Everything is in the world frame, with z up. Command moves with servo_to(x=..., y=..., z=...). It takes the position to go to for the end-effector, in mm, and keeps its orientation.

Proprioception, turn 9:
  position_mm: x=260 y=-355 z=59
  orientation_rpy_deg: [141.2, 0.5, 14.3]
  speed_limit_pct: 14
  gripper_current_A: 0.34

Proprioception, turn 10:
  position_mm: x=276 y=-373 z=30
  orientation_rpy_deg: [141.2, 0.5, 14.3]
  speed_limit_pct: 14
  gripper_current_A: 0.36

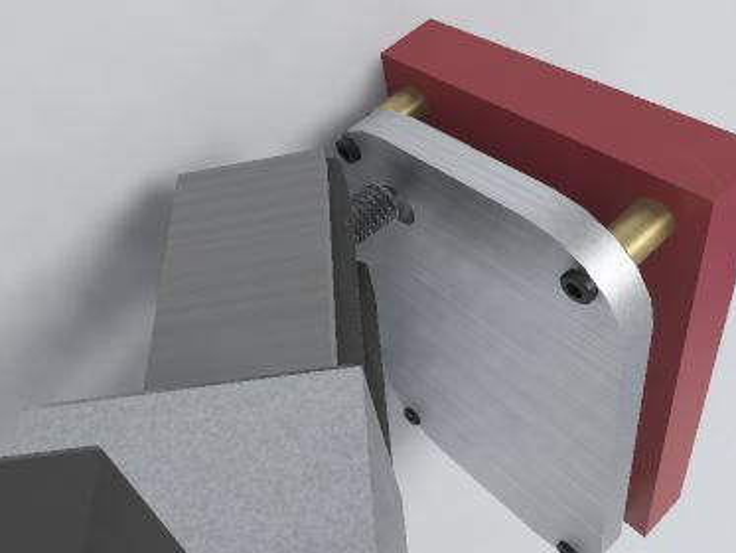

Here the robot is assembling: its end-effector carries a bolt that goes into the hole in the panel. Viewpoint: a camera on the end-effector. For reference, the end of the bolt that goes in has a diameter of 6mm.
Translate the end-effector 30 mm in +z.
servo_to(x=276, y=-373, z=60)

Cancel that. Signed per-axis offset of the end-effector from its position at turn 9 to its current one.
x=16 y=-18 z=-29
